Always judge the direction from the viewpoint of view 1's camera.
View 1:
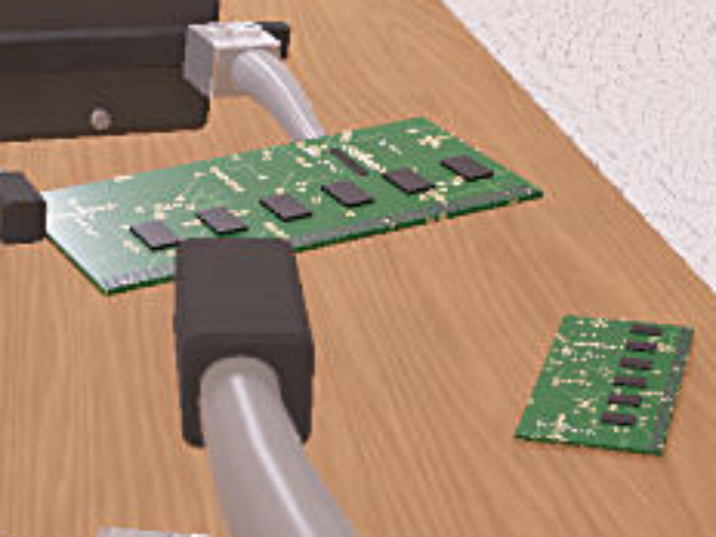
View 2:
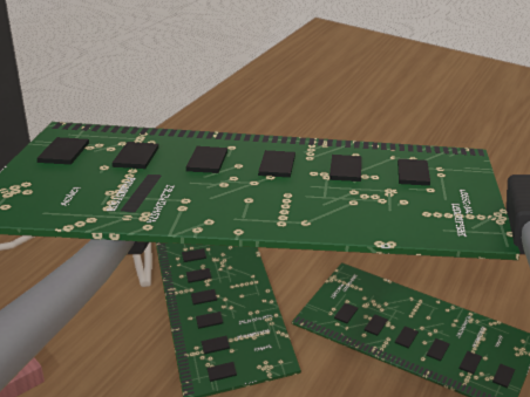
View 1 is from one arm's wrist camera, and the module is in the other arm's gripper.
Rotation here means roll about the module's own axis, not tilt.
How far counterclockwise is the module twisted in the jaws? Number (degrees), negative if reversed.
+6
